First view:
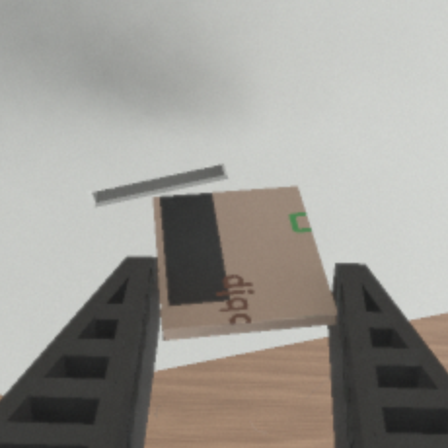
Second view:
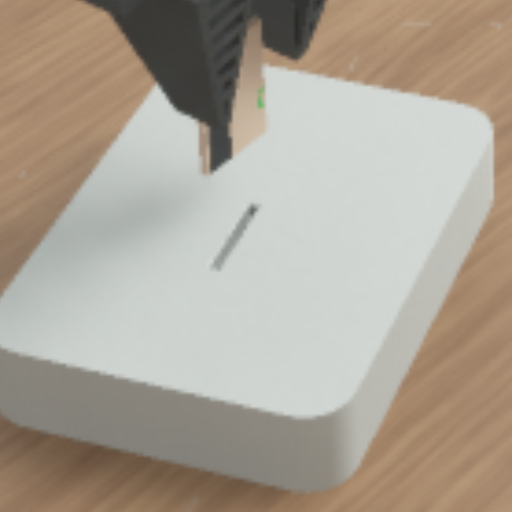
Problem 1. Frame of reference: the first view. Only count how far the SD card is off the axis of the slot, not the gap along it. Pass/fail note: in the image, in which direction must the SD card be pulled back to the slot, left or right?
Left

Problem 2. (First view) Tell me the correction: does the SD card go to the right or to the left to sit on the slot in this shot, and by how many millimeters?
To the left, 11.8 millimeters

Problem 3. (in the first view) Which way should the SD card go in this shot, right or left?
It should go left.

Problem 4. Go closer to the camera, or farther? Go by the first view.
Farther.

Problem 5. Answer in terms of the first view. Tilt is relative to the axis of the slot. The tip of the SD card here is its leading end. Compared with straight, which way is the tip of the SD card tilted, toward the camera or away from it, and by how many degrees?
Away from the camera, 4°

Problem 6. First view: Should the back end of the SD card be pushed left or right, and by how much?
Left, 5°

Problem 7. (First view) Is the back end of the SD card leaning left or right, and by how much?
Right, 5°

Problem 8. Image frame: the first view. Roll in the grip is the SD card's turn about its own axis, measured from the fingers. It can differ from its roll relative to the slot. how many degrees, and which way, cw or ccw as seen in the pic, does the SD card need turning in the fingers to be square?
2° cw

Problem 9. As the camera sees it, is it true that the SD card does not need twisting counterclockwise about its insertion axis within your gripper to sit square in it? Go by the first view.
Yes

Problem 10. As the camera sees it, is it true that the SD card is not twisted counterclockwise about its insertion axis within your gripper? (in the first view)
No

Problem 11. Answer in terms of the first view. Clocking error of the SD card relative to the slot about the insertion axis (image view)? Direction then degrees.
CW 13 deg
